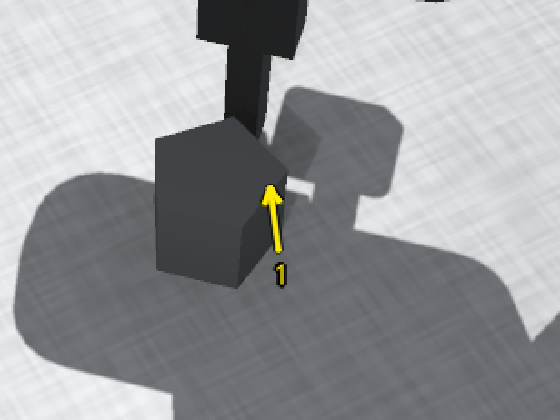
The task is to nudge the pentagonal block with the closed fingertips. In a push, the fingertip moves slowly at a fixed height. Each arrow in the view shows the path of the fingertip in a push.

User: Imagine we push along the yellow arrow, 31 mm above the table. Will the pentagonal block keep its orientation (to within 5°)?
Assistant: No
